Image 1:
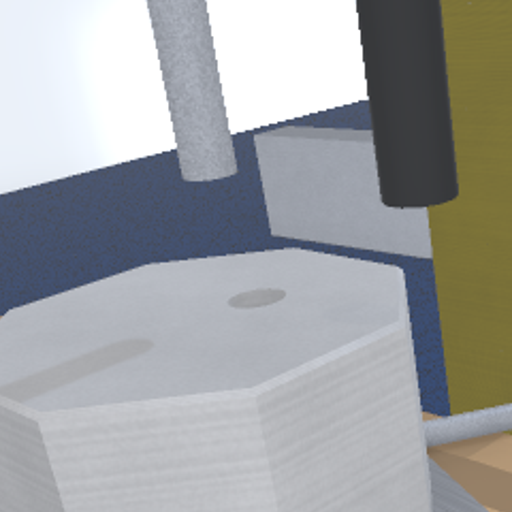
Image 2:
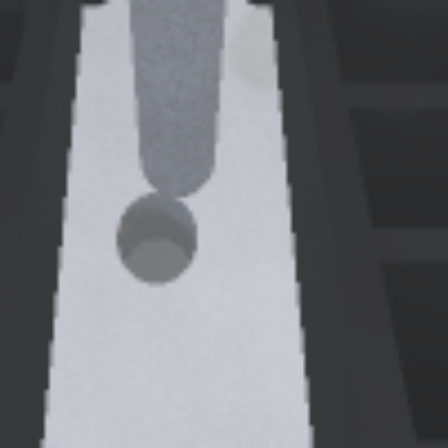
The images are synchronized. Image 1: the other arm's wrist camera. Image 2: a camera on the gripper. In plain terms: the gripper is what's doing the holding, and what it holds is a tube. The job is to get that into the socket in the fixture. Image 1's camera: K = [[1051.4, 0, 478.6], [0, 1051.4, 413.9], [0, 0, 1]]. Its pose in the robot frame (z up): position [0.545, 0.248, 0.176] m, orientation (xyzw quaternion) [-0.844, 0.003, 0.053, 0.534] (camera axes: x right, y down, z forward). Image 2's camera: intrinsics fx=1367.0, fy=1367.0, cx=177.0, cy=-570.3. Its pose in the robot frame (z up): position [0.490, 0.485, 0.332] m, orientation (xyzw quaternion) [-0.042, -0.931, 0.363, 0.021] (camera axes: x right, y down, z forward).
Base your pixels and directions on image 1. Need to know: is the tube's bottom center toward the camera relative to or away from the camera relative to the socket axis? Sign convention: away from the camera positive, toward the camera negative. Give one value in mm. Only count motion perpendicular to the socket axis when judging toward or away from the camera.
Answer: -2.6
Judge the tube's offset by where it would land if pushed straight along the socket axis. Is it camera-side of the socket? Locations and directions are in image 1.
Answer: Yes.
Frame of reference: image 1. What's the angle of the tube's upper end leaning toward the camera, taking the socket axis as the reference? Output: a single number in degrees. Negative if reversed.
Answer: 0
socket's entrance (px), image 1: [256, 298]
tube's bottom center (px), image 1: [210, 174]
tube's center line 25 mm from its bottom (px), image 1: [181, 27]
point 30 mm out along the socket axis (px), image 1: [226, 141]
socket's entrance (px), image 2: [157, 237]
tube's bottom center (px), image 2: [177, 155]
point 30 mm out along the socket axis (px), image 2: [156, 179]
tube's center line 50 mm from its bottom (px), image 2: [177, 15]
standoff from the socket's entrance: 25.0 mm
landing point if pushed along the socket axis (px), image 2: [176, 206]
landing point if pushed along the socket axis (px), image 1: [236, 305]
